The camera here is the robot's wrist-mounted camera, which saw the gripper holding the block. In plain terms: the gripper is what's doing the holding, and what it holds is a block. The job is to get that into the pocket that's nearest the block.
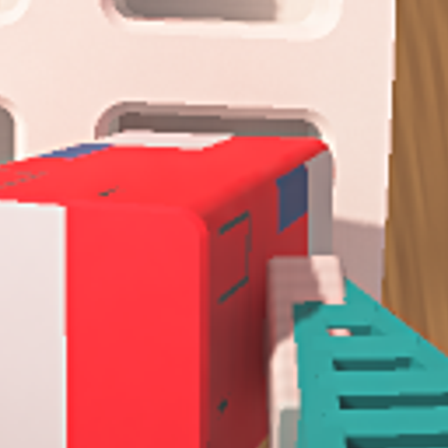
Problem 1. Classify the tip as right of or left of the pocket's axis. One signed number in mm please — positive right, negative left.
1.3

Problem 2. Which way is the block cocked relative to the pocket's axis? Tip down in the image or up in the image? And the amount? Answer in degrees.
down, 1 degree

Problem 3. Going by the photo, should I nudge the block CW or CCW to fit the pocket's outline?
Nudge it 2° CW.

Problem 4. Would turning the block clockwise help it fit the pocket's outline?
Yes.

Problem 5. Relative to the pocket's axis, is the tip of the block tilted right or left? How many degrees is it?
right, 17 degrees

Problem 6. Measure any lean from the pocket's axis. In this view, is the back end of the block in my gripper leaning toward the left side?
Yes
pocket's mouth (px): [211, 224]
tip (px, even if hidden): [220, 247]
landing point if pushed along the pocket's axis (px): [219, 226]
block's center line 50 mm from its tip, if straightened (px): [224, 338]
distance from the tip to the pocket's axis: 1.4 mm
